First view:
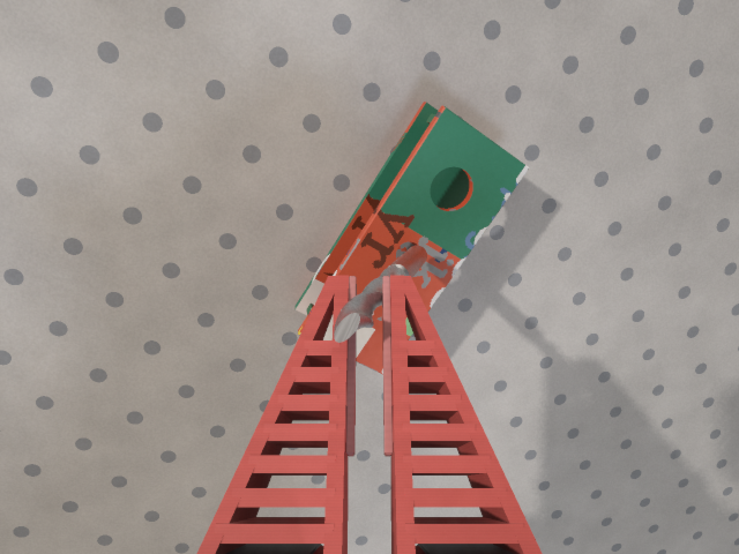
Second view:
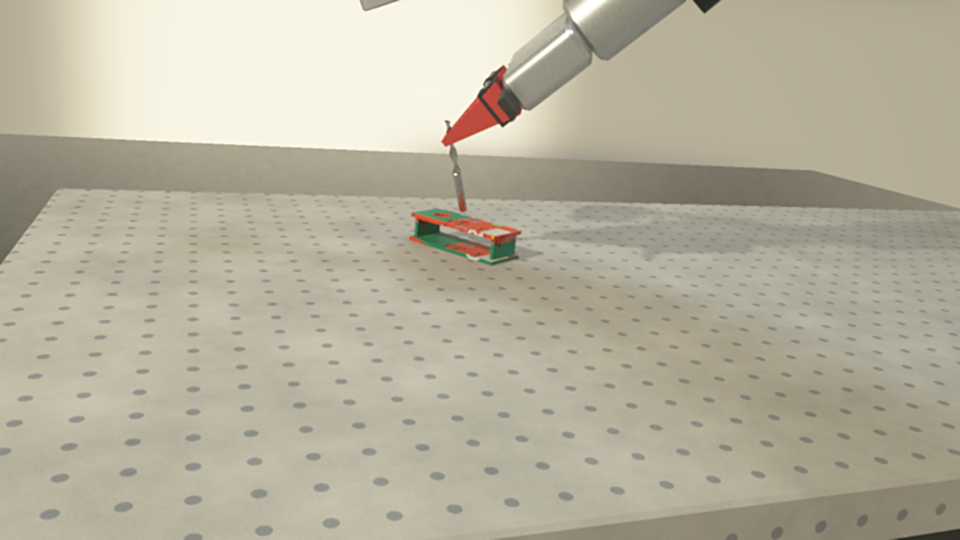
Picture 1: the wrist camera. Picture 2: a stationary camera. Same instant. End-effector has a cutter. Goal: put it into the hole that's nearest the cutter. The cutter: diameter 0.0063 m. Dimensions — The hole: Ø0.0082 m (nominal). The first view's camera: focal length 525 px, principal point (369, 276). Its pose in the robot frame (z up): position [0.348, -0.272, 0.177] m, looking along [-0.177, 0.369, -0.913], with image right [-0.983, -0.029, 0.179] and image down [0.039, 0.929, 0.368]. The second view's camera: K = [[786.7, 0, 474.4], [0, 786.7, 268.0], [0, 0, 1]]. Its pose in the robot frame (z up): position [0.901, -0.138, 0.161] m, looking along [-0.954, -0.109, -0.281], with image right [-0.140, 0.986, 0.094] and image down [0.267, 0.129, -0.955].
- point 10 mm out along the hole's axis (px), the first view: (416, 264)

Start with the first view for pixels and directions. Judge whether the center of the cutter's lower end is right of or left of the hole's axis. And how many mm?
0.6 mm right

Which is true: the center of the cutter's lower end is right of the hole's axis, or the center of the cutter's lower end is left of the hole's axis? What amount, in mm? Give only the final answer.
0.6 mm right

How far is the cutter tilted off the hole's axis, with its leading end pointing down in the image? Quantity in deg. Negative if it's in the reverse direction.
10

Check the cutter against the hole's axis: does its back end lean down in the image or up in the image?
up
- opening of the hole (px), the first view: (408, 253)
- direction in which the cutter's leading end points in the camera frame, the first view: [0.23, -0.19, 0.95]
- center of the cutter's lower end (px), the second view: (463, 210)
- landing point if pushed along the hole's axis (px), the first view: (410, 246)
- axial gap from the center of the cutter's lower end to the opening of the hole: 8.6 mm
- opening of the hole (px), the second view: (465, 221)
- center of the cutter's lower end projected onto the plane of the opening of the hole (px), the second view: (462, 221)
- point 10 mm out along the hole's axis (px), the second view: (466, 209)

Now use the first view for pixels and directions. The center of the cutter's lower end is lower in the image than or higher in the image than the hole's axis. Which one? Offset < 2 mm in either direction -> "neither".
higher

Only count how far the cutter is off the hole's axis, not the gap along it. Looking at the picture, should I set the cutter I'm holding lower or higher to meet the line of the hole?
lower
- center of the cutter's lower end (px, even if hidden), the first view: (417, 255)

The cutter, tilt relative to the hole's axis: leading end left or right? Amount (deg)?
24° right
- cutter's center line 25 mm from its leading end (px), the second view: (458, 183)
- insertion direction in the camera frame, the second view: [-0.09, 0.96, 0.28]
